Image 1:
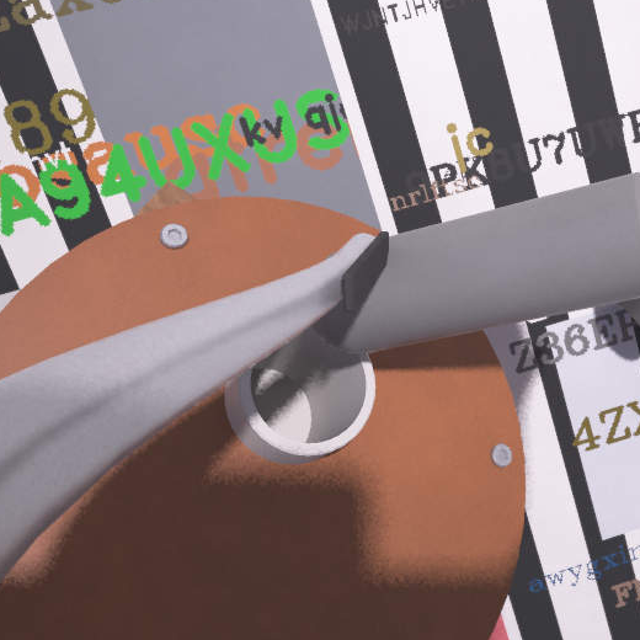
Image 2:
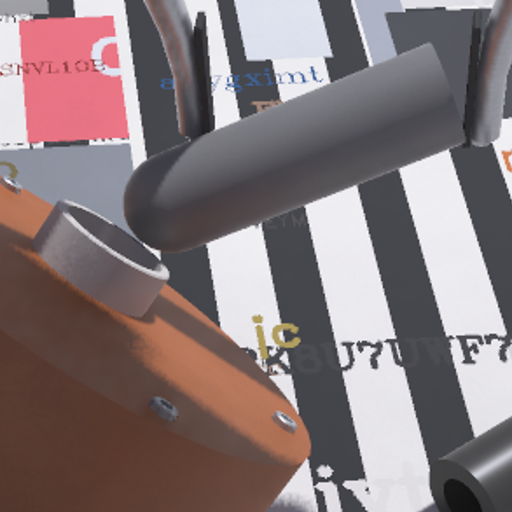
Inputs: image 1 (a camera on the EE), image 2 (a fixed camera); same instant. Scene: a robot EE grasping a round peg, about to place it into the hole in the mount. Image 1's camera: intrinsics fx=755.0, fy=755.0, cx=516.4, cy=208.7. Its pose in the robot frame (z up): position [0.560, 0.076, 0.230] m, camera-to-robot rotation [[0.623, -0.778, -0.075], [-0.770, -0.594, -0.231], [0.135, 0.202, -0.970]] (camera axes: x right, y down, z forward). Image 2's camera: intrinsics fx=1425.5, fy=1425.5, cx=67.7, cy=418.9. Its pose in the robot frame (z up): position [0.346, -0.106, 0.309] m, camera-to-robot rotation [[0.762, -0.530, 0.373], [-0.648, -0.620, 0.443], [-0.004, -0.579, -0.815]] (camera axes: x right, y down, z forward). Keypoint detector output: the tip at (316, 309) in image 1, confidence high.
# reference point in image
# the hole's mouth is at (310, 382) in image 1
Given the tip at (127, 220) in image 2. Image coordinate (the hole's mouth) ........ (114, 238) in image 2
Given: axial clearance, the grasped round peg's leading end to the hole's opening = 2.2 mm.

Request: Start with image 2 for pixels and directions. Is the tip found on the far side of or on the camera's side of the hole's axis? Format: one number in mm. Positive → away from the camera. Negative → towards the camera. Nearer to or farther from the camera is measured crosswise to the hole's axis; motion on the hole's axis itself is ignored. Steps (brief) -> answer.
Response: Image 2: tip at (127, 220), hole at (114, 238)
Image 1: tip at (316, 309), hole at (310, 382)
Let g be the gap along the axis, d the offset away from image 2's camera, and s the offset to the right in image 2
s ≈ 0.2 mm
In image 2 it looks 5.0 mm out along the axis: 0.98 g + 0.18 d = 5.0
In image 1 it looks -12.2 mm across the axis (down is positive): -0.79 d + 0.62 s = -12.2
Solving: g = 2.2 mm, d = 15.6 mm
Final answer: 15.6
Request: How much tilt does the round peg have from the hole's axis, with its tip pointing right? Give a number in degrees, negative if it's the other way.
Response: -34
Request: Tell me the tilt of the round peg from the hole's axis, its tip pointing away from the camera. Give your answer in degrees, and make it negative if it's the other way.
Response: 1
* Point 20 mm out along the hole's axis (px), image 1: (346, 356)
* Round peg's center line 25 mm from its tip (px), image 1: (416, 286)
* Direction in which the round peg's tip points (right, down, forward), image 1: [-0.92, 0.24, 0.32]
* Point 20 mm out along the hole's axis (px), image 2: (165, 162)
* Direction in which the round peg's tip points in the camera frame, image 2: [-0.91, 0.33, 0.24]
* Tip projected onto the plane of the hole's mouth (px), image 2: (122, 228)
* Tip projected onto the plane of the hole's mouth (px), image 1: (313, 312)
